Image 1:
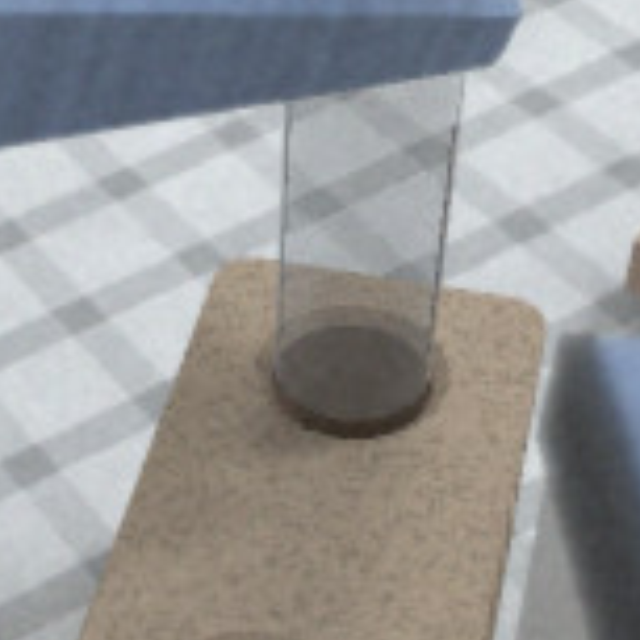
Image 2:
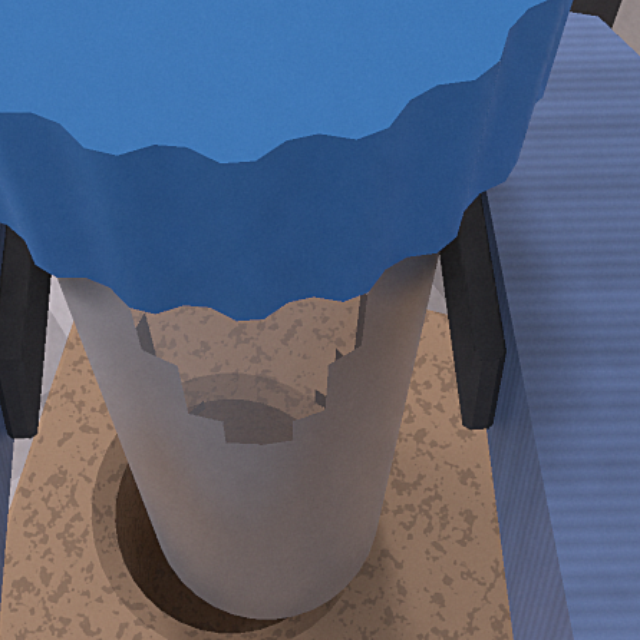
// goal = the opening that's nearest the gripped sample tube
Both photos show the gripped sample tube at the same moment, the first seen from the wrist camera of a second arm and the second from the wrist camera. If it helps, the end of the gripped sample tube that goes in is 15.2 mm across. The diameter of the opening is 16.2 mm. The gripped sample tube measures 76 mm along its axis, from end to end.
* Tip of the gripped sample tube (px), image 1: (351,371)
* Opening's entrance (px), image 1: (351,370)
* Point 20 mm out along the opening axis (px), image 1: (363,216)
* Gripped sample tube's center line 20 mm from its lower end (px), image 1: (364,215)
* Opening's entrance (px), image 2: (229,507)
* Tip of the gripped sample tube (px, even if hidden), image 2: (266,504)
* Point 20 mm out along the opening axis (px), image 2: (216,432)
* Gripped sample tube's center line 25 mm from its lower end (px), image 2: (258,400)
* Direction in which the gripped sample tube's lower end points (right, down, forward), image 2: [0.04, 0.46, 0.89]
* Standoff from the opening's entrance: 2.4 mm
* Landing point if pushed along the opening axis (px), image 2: (266,512)
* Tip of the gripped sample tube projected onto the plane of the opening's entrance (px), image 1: (350,388)

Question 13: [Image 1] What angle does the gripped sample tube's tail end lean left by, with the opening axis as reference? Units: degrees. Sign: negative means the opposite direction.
0

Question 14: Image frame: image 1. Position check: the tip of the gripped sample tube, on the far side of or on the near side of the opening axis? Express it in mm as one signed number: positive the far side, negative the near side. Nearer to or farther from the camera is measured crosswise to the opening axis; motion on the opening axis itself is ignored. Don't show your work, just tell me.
-2.6

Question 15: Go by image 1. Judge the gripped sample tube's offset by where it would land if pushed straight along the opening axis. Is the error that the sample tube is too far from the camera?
No

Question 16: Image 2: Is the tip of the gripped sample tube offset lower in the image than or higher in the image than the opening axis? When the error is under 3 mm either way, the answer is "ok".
ok
